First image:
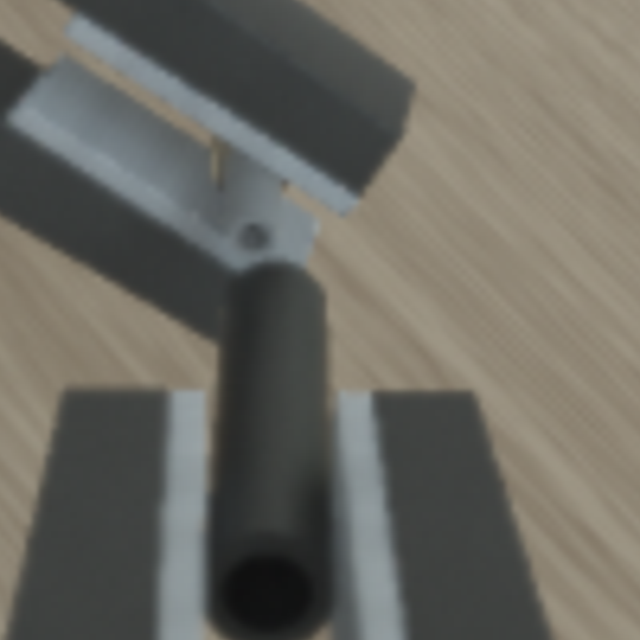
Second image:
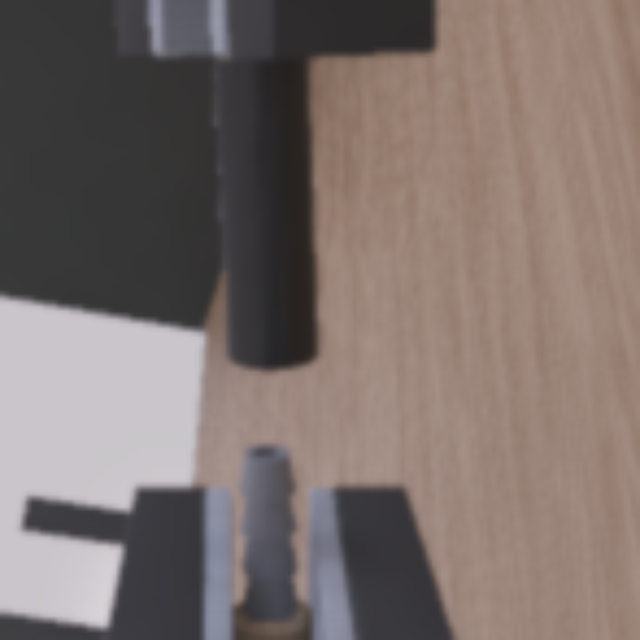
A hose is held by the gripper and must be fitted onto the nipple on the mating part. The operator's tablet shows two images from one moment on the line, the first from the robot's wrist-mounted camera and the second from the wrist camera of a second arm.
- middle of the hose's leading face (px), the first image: (275, 306)
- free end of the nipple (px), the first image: (252, 238)
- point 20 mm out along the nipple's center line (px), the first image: (252, 346)
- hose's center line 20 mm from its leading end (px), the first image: (271, 421)
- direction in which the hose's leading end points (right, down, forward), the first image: [0.01, -0.26, 0.97]
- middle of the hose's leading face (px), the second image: (273, 357)
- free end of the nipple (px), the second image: (266, 452)
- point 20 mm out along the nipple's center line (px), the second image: (260, 248)
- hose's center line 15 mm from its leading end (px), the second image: (267, 206)
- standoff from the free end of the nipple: 8.5 mm
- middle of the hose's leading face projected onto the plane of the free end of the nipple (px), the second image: (276, 441)
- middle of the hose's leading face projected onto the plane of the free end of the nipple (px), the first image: (274, 262)
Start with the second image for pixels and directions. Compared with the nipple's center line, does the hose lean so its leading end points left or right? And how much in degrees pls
1° right
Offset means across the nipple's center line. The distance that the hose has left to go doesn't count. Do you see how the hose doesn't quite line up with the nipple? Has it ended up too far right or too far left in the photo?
It's ended up too far right.
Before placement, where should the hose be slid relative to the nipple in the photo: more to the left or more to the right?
It should be slid more to the left.
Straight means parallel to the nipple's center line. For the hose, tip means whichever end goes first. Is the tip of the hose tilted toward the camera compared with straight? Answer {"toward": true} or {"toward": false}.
{"toward": false}
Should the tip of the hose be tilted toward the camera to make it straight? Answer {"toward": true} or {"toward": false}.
{"toward": true}
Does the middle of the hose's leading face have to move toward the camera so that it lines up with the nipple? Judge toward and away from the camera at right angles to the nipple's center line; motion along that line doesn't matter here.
yes
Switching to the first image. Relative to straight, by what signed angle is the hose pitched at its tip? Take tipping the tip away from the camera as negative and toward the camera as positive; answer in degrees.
-2°
